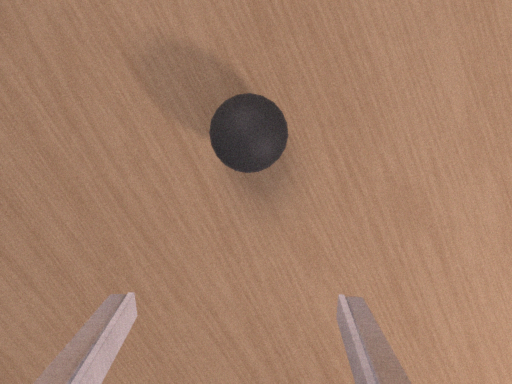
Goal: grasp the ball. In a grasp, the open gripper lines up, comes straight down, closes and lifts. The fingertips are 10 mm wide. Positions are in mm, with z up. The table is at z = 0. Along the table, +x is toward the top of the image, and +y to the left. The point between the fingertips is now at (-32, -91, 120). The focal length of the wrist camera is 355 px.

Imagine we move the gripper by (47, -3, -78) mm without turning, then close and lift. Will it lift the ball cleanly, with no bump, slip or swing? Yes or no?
No
